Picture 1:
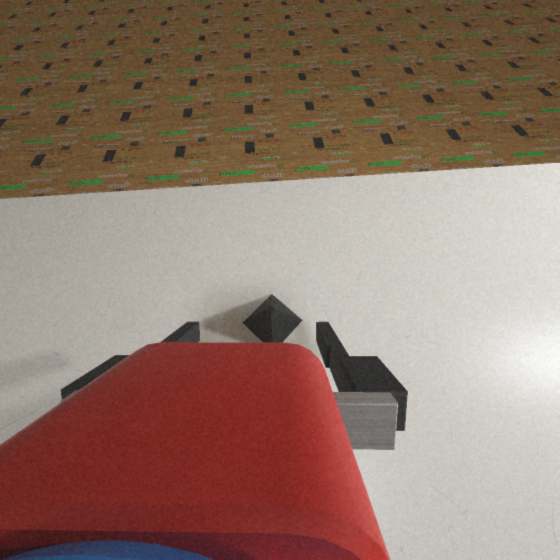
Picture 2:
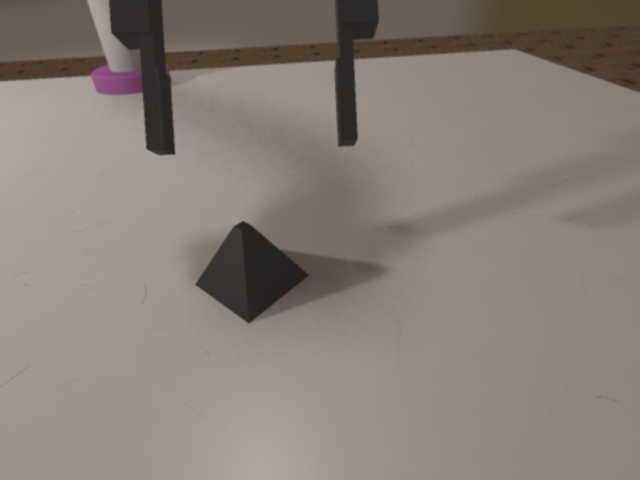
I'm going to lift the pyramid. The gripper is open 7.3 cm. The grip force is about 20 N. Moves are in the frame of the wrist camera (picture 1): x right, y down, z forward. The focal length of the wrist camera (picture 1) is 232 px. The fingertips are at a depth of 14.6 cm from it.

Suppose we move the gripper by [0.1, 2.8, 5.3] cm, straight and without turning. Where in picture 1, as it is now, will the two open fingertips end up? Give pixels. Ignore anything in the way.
[222, 349] and [307, 349]

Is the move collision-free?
No.
